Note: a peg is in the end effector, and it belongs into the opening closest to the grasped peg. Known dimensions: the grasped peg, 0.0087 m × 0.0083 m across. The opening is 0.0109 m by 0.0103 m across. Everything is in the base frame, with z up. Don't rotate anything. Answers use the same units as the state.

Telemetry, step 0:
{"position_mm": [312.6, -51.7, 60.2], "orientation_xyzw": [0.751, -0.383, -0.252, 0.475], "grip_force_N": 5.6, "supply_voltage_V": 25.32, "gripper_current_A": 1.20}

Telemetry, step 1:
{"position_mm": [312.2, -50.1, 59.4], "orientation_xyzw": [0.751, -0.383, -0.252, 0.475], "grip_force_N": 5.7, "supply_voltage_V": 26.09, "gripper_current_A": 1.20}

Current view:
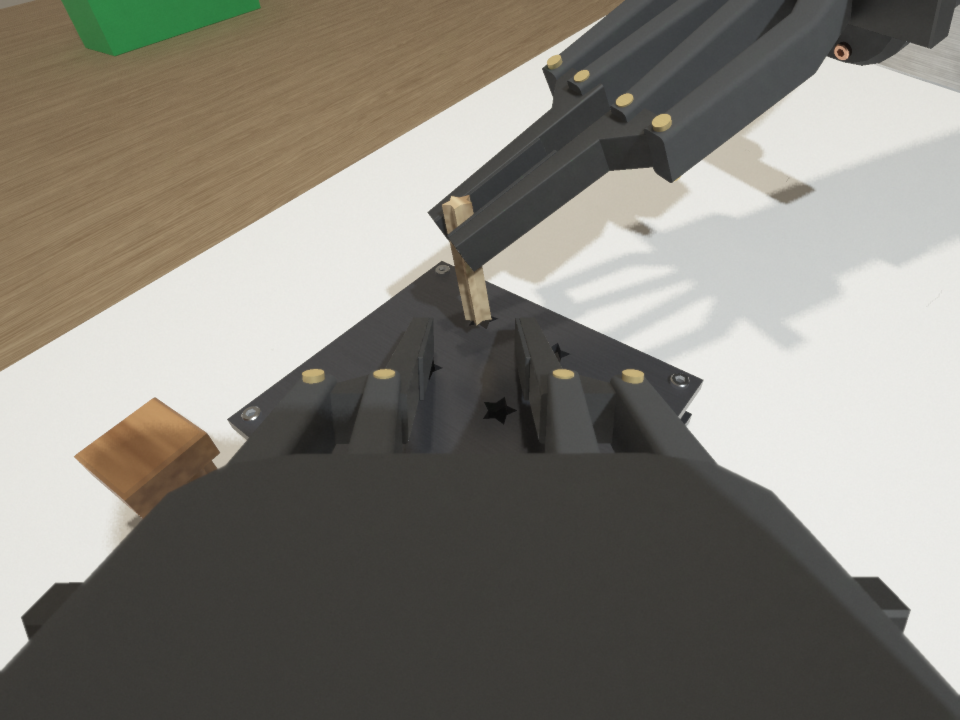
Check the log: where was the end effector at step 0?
[312.6, -51.7, 60.2]

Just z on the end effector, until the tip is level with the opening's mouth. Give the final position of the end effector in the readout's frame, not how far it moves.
[312.2, -50.1, 50.2]
